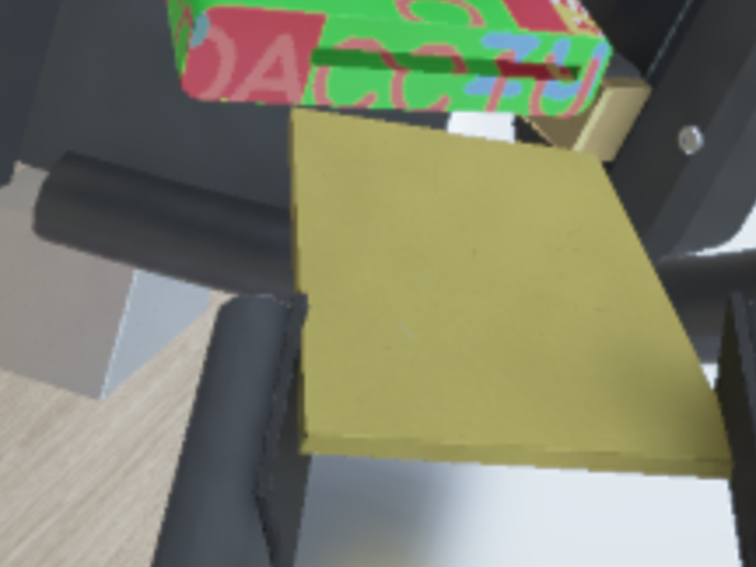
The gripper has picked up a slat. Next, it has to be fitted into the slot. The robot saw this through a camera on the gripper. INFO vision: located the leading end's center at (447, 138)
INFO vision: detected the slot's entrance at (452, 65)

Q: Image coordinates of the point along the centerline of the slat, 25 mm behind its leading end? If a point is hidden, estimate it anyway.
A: (481, 257)
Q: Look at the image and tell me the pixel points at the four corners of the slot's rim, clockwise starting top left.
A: (313, 46), (582, 65), (575, 82), (307, 65)
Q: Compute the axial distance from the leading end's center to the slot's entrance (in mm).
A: 15 mm
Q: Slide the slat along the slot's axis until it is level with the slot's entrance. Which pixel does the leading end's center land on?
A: (416, 71)
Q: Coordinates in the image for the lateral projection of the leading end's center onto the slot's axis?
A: (486, 131)
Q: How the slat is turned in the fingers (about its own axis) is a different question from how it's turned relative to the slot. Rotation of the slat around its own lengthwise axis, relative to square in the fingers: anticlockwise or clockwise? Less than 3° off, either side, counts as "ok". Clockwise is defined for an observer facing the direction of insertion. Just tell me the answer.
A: Clockwise
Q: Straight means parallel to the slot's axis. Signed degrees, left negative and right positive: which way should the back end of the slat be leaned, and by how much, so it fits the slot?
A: +5°
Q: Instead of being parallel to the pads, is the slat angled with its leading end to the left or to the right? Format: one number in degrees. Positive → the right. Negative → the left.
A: -12
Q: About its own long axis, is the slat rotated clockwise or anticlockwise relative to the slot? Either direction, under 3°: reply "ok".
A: ok
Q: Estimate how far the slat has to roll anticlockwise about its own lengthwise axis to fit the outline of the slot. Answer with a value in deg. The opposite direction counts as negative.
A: 0
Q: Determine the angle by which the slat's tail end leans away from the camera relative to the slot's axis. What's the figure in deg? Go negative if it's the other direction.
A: -12
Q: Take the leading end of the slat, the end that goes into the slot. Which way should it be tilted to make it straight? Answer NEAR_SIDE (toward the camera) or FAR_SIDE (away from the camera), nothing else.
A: NEAR_SIDE
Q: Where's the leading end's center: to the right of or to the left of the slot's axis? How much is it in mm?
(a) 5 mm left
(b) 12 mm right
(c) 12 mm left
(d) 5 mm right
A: a
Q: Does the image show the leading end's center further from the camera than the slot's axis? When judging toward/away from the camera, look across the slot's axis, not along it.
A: No
